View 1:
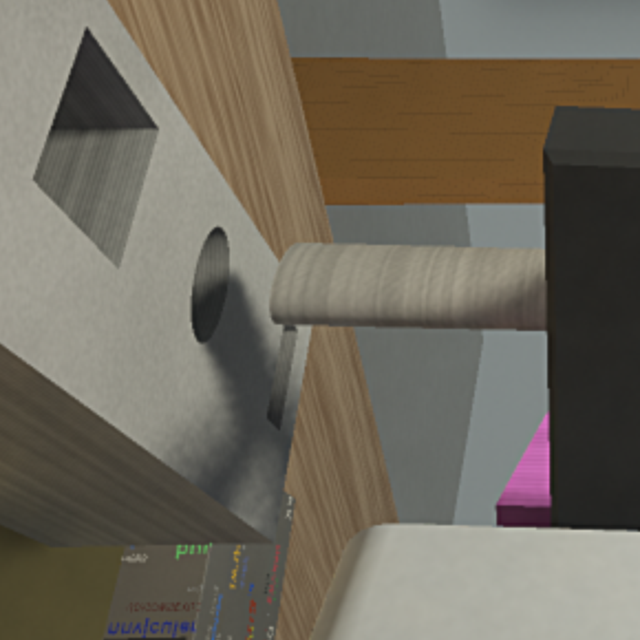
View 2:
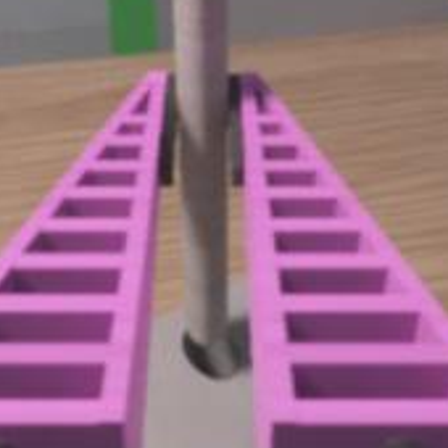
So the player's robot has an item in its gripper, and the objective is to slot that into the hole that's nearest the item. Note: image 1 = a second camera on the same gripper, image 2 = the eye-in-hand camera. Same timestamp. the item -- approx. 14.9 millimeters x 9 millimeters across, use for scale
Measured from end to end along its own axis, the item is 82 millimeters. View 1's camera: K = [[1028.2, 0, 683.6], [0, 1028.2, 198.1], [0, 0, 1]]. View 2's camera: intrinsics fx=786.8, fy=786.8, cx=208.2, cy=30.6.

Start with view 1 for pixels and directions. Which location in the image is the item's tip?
(289, 282)

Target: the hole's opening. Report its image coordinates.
(211, 284)

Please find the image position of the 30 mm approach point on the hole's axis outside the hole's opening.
(436, 282)

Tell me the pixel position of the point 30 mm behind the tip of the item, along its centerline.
(513, 288)

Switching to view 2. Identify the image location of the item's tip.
(206, 316)

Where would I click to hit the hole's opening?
(210, 351)

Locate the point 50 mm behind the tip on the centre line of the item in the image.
(203, 112)

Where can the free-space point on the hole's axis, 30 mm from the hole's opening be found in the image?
(207, 239)

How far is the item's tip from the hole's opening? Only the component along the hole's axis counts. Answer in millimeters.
10.7 mm

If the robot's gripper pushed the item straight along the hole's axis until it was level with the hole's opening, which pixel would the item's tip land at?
(208, 354)

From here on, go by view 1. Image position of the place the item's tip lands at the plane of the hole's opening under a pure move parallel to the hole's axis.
(208, 283)

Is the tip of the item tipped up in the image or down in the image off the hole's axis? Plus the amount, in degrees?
up, 2°

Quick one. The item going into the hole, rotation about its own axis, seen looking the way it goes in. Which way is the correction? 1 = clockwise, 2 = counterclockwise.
2
